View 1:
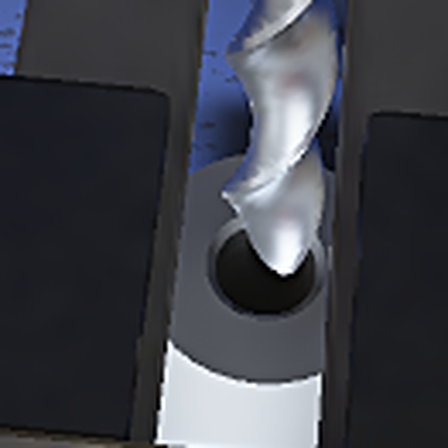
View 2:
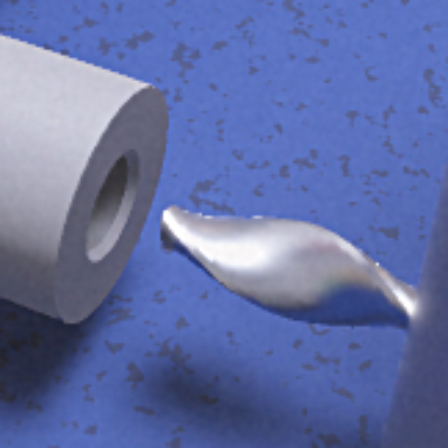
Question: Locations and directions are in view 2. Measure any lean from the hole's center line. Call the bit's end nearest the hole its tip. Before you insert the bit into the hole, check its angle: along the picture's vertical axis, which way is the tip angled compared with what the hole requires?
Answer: Down
